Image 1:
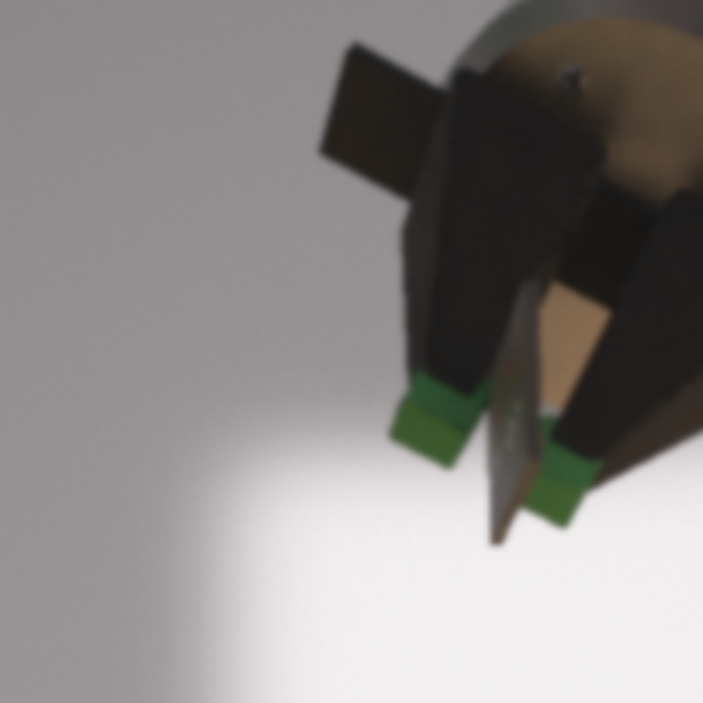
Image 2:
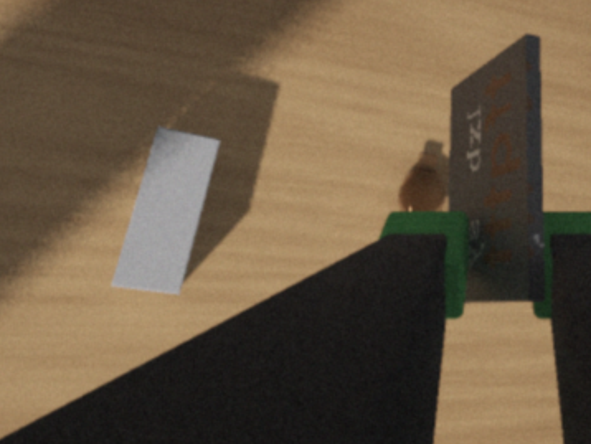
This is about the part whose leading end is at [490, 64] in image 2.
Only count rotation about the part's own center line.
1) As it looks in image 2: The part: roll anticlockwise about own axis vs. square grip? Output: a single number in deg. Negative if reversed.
-27
